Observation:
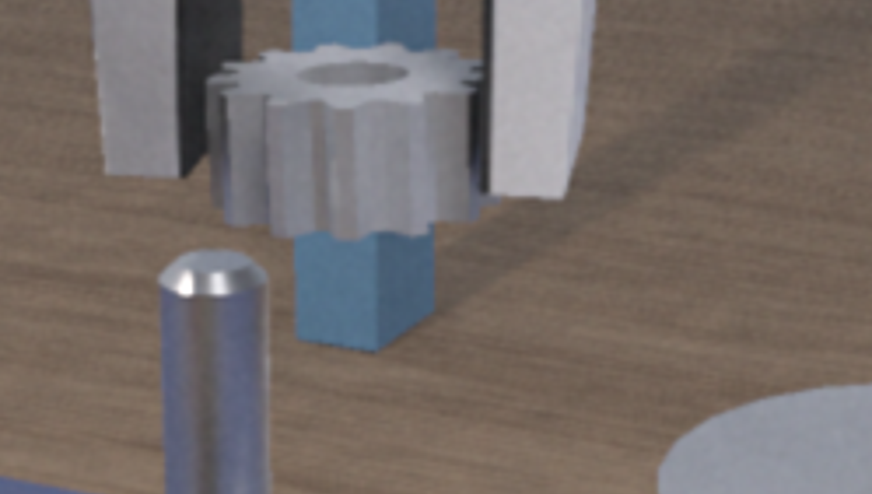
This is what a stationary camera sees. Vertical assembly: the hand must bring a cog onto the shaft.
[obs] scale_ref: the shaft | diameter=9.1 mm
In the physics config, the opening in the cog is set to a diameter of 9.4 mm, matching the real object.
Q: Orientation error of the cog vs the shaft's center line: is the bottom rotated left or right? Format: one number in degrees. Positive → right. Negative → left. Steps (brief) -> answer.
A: Bottom at (357, 199)
10 mm back along its center line: (353, 85)
If it were straight, that would be at (356, 86)
The difference has a component of 3.3 px left
At about 11.96 px/mm, that's 3.3 / 11.96 = 0.3 mm
Its tail end leans asin(0.3 / 10) = 2° that way, so its bottom points right
Final answer: 2

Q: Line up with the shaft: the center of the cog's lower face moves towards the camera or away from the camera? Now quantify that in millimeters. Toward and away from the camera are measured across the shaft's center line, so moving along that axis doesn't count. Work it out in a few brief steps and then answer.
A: Bottom at (357, 199), shaft at (213, 261)
Gap along the axis ≈ 5.2 mm
Pushed straight on, it lands at (357, 257)
Its miss has a component of 1.5 px away from the camera
Scale that way ≈ 3.66 px/mm
Offset = 1.5 / 3.66 = 0.4 mm
Final answer: Towards, 0.4 mm

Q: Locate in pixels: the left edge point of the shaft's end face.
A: (175, 261)

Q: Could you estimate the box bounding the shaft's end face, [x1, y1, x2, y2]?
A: [176, 249, 249, 272]

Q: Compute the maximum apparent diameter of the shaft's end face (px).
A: 74 px

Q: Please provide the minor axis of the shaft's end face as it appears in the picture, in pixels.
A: 23 px
